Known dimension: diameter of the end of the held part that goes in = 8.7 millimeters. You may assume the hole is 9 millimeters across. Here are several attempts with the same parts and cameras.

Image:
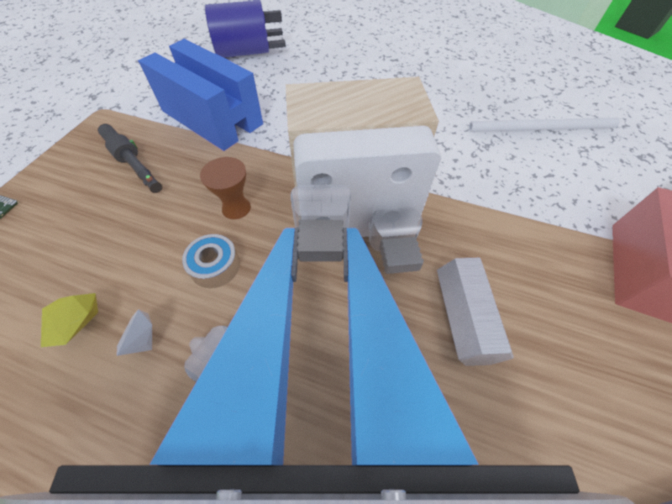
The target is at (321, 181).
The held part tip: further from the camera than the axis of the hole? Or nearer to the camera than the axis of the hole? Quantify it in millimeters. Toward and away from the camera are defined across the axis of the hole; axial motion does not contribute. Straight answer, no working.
1.6 mm further

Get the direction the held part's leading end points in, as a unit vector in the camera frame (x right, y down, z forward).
[0.00, -0.84, 0.55]

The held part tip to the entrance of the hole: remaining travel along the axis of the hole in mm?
0.4 mm

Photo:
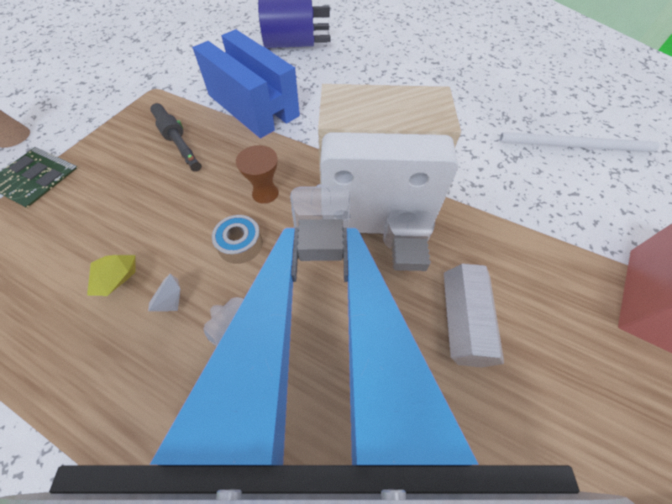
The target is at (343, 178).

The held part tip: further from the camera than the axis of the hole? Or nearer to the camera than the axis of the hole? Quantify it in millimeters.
4.3 mm nearer

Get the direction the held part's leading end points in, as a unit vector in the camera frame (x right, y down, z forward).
[-0.01, -0.79, 0.61]

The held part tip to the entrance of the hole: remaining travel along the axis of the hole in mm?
10.8 mm

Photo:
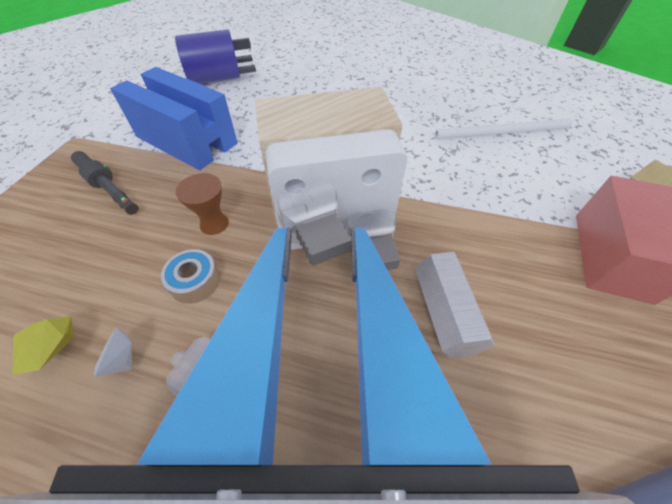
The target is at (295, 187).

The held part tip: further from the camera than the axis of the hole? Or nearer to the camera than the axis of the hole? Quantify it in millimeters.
1.5 mm nearer

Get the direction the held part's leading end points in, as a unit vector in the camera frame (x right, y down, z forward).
[-0.42, -0.73, 0.53]

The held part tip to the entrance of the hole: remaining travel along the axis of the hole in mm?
3.7 mm

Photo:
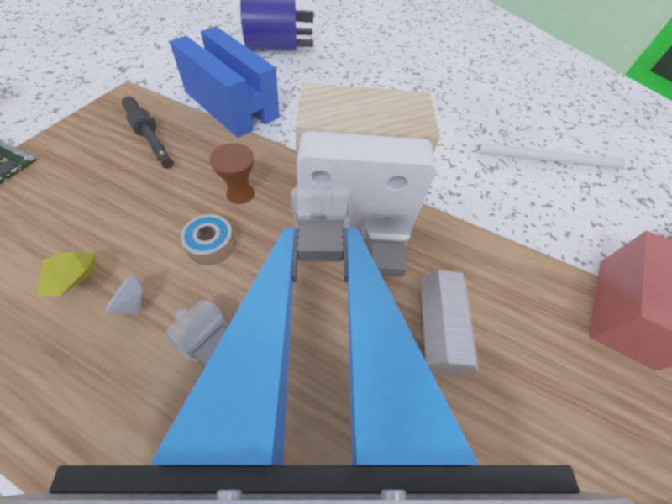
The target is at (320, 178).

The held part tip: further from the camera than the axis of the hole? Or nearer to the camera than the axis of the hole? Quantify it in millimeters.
2.9 mm nearer

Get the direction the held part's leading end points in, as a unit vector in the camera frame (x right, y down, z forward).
[0.00, -0.84, 0.55]

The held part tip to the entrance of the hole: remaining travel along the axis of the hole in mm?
6.8 mm

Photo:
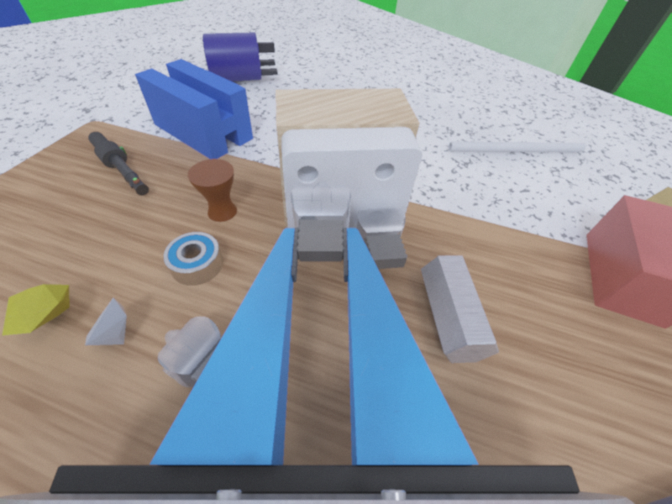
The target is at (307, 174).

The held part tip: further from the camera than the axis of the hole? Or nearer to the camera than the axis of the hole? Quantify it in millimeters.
1.5 mm further

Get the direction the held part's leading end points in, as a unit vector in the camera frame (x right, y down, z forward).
[0.00, -0.84, 0.55]

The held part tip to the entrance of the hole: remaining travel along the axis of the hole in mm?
6.3 mm

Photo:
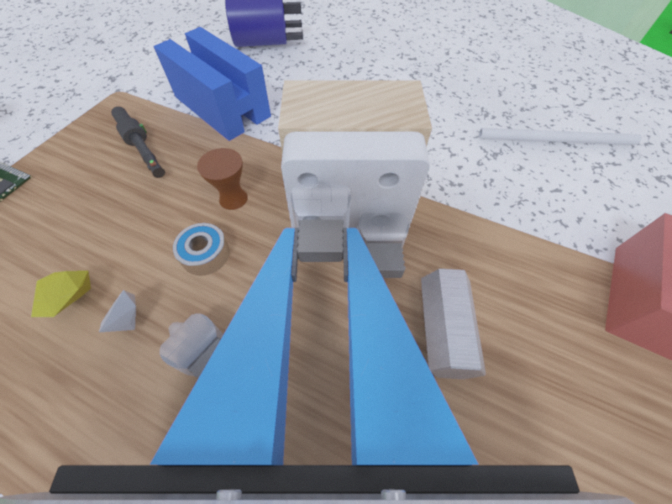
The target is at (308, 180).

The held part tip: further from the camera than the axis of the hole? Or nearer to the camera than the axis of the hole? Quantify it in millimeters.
0.2 mm further

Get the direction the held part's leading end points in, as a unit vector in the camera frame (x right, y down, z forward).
[0.00, -0.85, 0.52]

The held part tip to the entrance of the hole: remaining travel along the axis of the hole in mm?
1.0 mm

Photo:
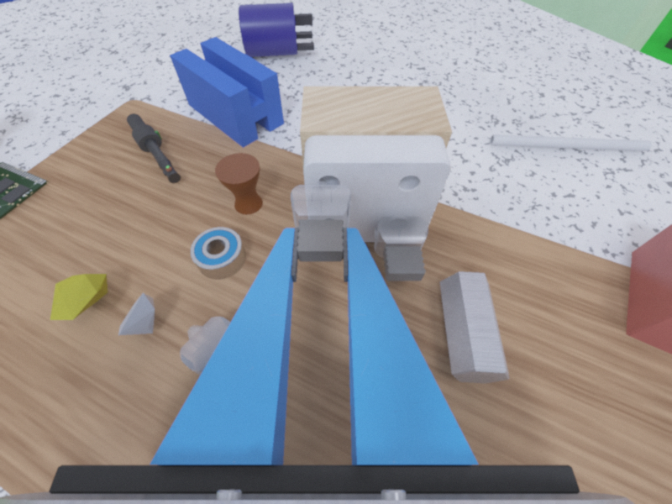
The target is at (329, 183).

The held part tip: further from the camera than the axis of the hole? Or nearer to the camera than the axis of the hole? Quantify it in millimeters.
0.2 mm further

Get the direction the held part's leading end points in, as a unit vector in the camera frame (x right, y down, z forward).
[0.00, -0.84, 0.55]

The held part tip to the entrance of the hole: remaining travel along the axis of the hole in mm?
0.6 mm

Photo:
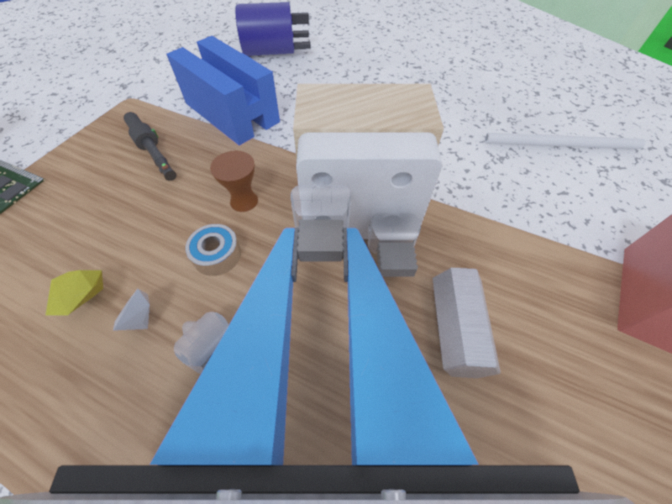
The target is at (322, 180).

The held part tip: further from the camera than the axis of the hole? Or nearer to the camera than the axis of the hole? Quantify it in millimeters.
0.0 mm

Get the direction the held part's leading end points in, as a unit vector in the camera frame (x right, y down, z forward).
[0.00, -0.84, 0.55]

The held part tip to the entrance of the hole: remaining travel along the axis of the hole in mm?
2.8 mm
